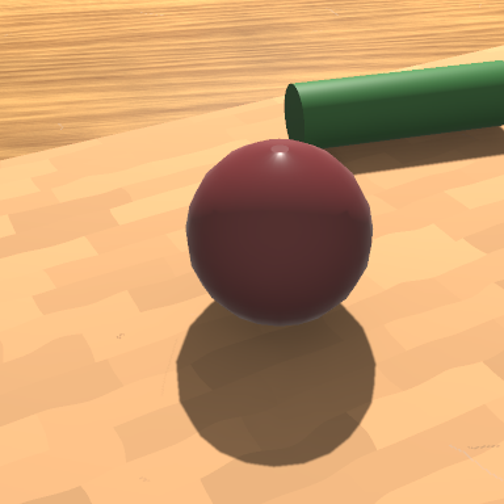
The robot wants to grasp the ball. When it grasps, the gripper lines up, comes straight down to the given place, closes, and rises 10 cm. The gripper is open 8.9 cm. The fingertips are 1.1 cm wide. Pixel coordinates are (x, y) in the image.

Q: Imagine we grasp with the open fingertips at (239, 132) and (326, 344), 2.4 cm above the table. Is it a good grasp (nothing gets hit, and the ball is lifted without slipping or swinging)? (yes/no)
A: yes
